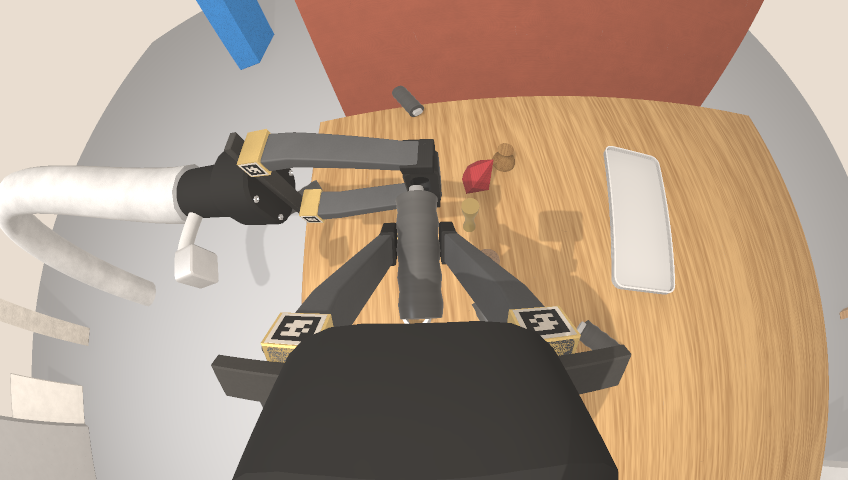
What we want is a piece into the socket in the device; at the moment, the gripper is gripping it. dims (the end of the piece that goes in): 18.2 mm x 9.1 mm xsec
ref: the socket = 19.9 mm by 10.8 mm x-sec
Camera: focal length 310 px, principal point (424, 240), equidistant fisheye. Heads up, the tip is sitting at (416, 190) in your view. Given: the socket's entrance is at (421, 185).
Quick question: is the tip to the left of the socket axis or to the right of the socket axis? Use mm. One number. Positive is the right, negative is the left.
-3.1
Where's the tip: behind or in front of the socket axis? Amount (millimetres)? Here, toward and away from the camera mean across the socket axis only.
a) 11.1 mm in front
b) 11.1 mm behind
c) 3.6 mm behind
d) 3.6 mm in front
c
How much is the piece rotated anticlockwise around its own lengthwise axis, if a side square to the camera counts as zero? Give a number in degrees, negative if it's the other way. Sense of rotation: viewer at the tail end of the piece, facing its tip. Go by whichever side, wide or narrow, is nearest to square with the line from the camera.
0
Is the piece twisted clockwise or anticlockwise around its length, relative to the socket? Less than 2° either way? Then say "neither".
Clockwise
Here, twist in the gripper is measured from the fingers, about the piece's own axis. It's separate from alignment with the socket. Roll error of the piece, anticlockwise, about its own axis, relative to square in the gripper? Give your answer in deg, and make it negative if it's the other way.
0
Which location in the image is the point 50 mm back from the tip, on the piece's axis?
(419, 268)
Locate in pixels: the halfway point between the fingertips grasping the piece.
(418, 237)
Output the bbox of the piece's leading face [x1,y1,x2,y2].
[409, 184, 423, 196]
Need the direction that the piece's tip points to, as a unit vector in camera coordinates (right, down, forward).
[-0.04, -0.96, 0.28]
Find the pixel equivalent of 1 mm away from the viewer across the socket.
0.7
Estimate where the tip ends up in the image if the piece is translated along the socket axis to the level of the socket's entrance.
(416, 188)
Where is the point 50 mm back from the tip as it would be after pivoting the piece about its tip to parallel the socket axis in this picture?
(417, 268)
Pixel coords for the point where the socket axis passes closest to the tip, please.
(421, 188)
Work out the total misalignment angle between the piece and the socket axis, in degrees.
2°
